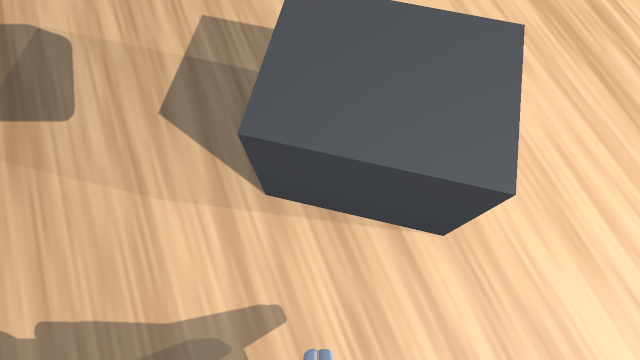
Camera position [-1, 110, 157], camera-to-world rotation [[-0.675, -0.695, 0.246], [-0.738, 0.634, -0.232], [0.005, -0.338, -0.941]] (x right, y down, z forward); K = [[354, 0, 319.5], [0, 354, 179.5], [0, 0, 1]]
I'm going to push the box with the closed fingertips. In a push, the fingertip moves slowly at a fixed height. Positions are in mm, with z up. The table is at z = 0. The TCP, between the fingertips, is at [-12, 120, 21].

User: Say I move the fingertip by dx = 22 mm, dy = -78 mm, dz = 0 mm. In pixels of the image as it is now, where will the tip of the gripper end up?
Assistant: [422, 169]

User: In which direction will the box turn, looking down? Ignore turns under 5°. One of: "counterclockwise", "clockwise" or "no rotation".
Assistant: counterclockwise
